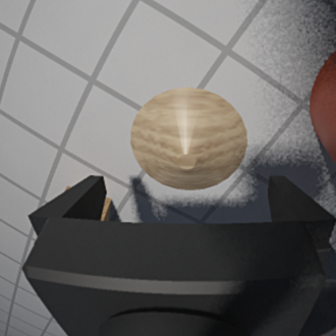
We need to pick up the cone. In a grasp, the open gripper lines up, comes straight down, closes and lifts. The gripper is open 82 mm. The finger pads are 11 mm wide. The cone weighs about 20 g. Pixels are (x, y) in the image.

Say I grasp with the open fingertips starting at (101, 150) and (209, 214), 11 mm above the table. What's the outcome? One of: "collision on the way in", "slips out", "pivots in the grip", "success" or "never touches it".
never touches it
